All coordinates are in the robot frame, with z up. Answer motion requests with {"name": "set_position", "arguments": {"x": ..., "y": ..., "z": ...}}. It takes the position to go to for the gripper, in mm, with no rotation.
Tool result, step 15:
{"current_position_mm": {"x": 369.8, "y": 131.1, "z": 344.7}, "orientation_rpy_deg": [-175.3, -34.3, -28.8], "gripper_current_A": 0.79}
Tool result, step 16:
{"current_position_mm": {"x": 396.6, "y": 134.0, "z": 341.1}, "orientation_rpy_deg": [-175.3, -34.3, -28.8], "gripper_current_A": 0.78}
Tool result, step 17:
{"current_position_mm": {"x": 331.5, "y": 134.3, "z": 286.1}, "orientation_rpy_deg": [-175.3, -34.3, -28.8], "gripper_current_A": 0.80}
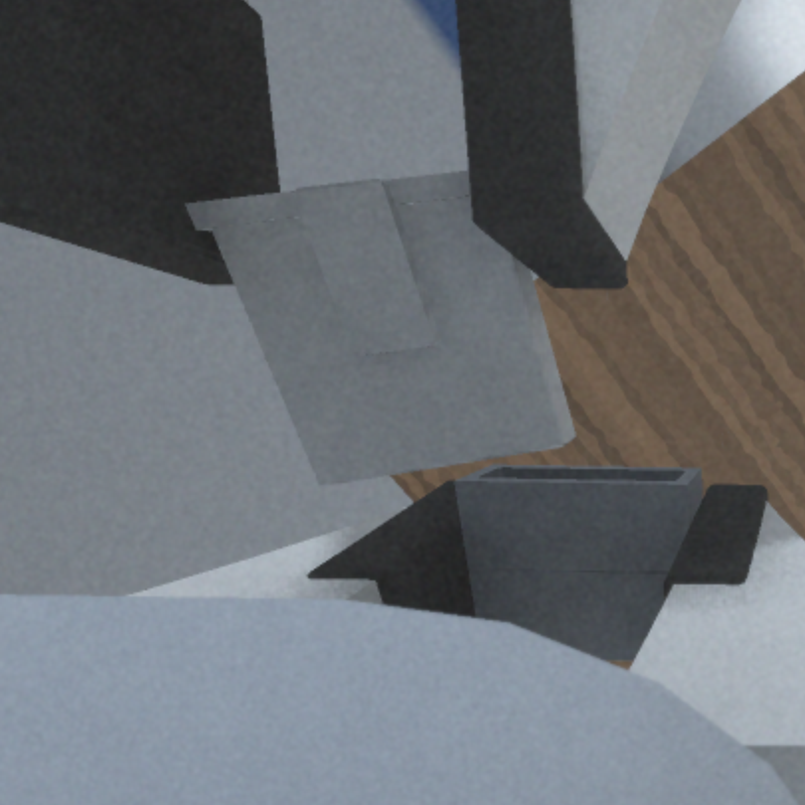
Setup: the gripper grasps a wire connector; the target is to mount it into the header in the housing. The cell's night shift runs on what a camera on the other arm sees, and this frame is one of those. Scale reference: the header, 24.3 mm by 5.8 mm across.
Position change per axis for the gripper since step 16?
{"x": -65.1, "y": 0.3, "z": -55.0}
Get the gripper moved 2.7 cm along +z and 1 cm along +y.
{"name": "set_position", "arguments": {"x": 331.5, "y": 144.3, "z": 313.1}}
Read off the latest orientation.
[-175.3, -34.3, -28.8]
